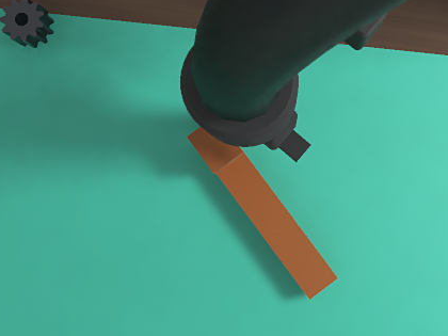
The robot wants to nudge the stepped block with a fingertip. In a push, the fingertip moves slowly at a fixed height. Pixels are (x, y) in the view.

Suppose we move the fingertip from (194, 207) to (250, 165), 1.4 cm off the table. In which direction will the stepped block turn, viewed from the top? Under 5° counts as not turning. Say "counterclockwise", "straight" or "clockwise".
clockwise

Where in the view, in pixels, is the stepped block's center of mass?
(254, 194)

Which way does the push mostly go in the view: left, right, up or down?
right
